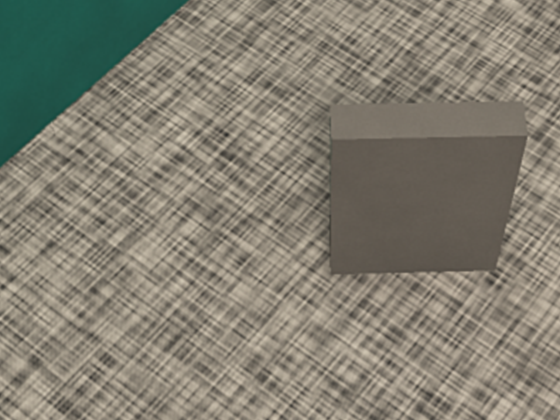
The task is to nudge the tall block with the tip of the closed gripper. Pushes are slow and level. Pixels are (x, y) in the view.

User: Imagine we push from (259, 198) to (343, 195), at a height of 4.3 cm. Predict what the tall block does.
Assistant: It slides along with almost no turn.
